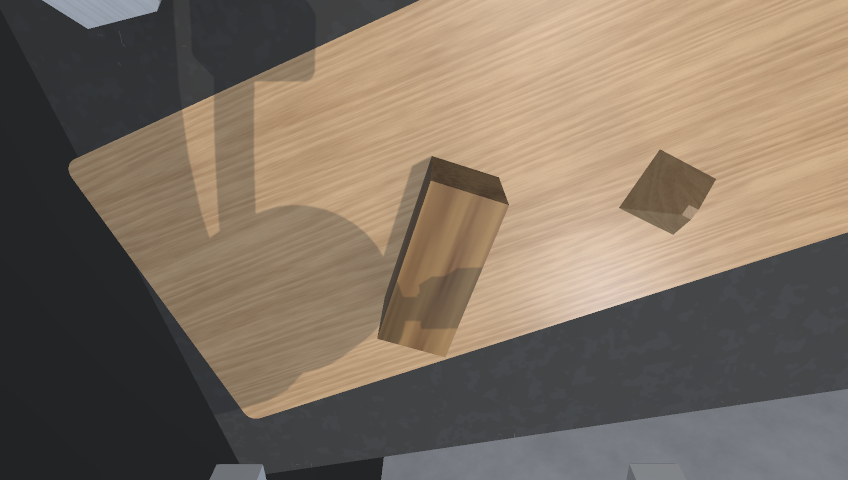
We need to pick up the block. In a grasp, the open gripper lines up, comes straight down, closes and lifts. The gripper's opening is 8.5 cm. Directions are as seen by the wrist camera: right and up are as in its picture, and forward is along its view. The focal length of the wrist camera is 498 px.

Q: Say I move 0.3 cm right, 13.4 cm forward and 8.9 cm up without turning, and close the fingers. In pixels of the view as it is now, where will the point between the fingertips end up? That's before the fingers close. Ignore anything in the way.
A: [438, 177]

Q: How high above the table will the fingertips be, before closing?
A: 2.6 cm

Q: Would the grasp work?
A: No
